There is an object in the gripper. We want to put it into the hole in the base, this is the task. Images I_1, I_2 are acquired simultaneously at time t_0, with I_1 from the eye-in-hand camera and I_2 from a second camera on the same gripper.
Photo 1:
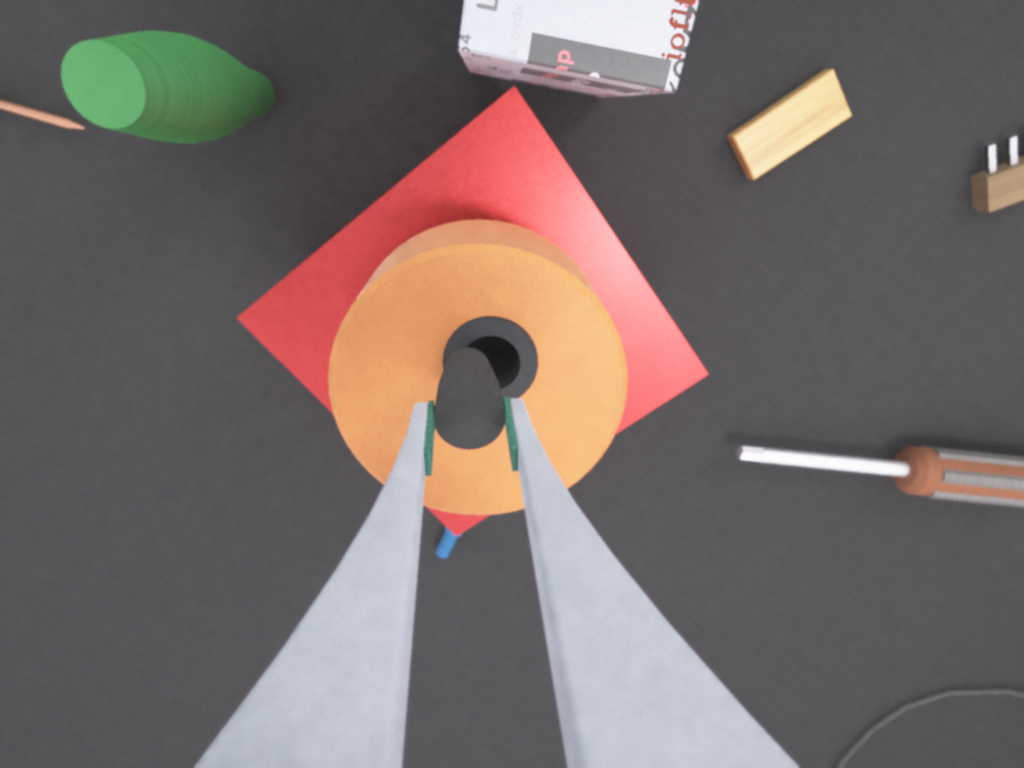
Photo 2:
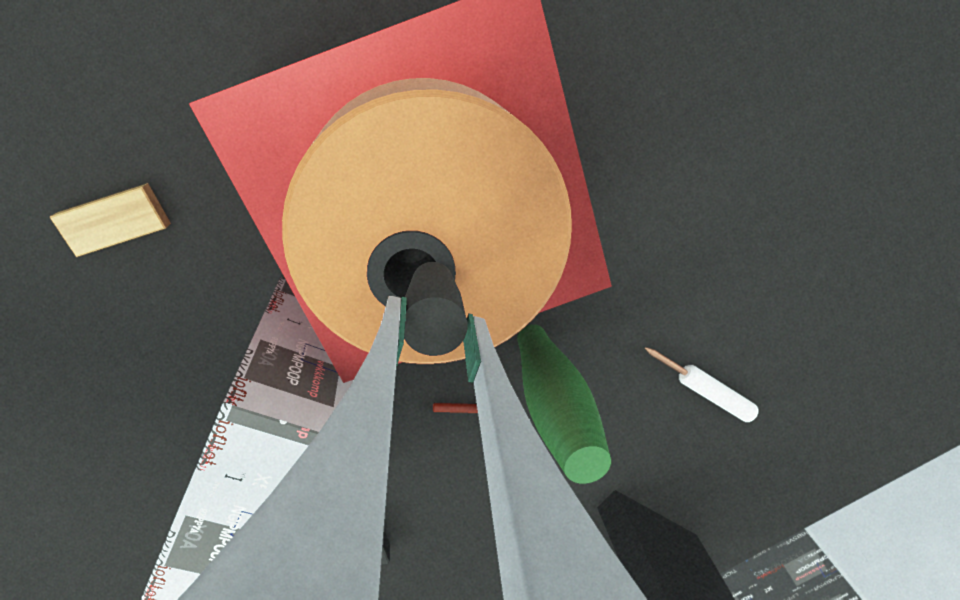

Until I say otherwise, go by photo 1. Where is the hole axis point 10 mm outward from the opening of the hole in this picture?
(490, 380)
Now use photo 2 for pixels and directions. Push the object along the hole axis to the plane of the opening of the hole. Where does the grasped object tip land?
(432, 278)
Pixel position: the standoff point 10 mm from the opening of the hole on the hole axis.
(412, 290)
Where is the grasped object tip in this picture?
(432, 280)
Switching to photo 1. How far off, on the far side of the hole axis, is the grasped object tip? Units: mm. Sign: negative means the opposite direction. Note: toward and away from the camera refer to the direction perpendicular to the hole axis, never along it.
+0.7
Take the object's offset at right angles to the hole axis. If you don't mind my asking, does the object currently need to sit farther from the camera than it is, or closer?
closer
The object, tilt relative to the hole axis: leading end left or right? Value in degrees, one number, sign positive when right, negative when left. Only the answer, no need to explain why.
-3
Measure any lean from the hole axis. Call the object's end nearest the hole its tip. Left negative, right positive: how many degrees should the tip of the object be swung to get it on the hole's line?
3°
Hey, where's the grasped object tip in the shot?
(467, 367)
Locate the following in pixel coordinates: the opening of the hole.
(490, 363)
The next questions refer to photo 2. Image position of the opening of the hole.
(411, 274)
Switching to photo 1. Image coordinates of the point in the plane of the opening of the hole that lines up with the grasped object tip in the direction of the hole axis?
(467, 365)
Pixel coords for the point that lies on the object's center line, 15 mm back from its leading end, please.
(468, 393)
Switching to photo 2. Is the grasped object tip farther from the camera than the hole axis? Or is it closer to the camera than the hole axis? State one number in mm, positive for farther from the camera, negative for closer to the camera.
+1.7
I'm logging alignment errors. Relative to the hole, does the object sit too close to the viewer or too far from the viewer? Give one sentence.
It sits too far from the viewer.
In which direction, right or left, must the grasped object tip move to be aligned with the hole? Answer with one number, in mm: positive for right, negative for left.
-5.4
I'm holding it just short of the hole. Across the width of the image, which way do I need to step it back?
To the left.
